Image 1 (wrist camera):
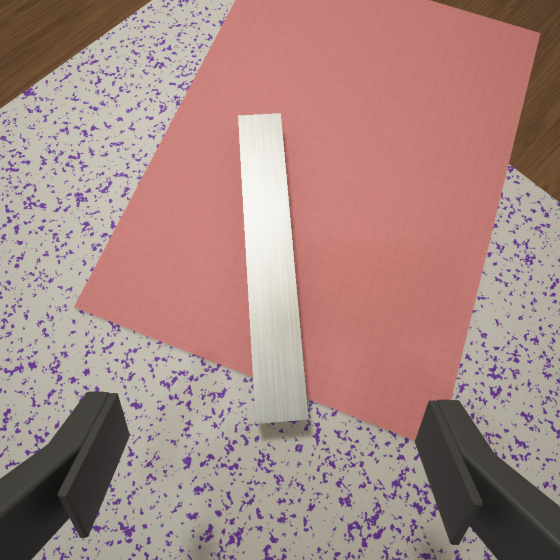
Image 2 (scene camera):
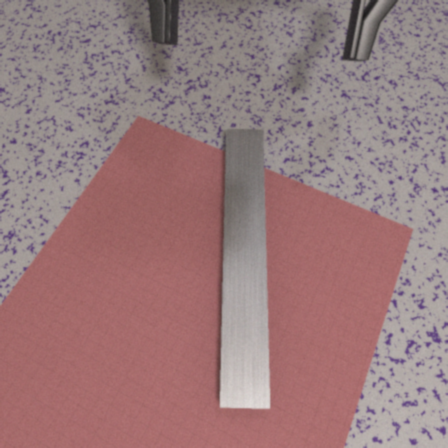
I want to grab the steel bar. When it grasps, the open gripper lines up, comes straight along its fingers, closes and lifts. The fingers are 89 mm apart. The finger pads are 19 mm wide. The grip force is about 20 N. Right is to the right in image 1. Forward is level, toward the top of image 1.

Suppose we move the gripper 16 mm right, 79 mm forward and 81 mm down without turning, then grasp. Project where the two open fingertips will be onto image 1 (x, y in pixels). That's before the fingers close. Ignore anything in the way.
[224, 251] and [380, 255]

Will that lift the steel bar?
Yes.

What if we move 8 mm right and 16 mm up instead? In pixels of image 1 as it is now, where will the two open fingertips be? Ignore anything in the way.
[133, 421] and [477, 429]

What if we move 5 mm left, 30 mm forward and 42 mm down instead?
[159, 329] and [365, 334]

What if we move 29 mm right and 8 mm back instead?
[219, 442] and [519, 448]

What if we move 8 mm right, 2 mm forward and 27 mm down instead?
[175, 400] and [413, 406]
